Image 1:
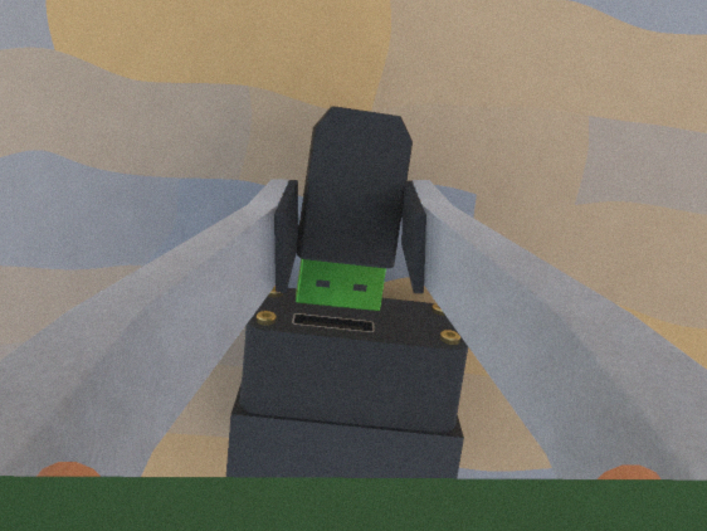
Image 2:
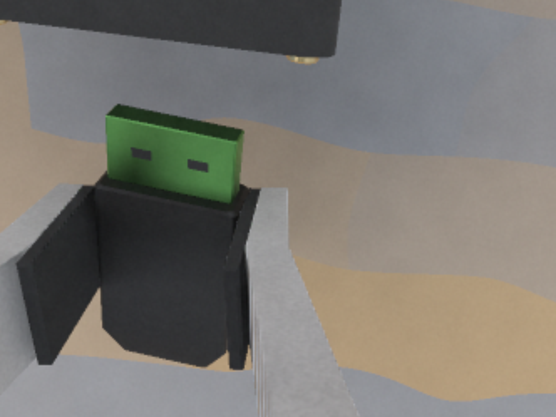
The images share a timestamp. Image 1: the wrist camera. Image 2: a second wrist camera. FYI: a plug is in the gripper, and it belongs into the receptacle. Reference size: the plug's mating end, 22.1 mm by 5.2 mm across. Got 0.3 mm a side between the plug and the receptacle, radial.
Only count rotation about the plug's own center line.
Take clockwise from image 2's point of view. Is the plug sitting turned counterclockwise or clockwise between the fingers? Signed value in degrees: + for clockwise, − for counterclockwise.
7.6

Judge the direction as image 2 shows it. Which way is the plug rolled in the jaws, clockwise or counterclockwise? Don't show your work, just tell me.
clockwise
